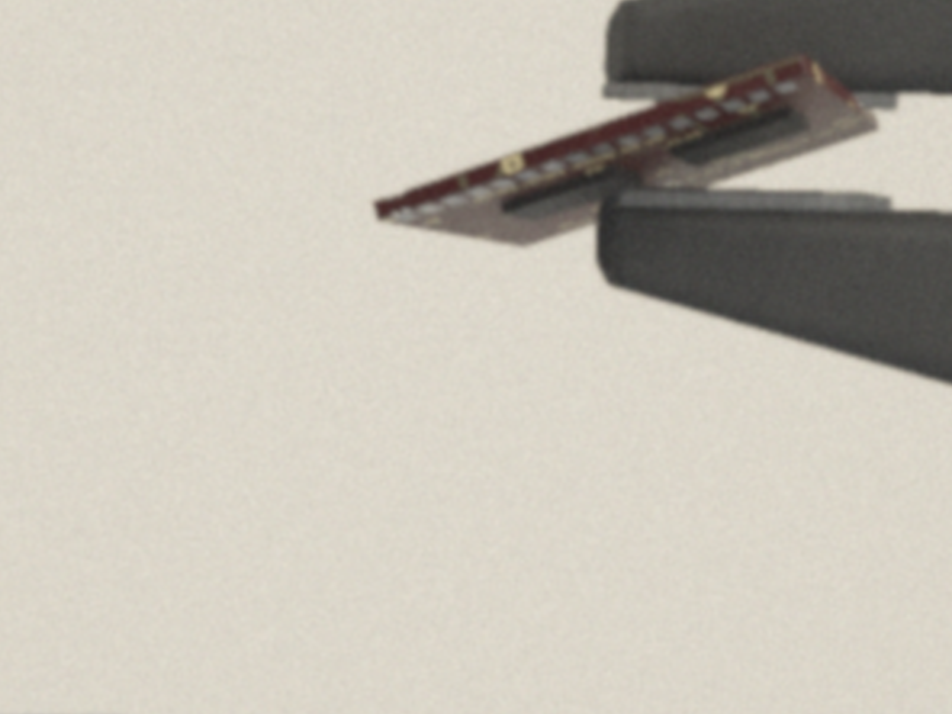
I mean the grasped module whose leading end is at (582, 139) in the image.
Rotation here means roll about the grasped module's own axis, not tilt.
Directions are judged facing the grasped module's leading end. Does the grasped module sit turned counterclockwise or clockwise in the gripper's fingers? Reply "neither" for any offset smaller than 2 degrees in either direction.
counterclockwise
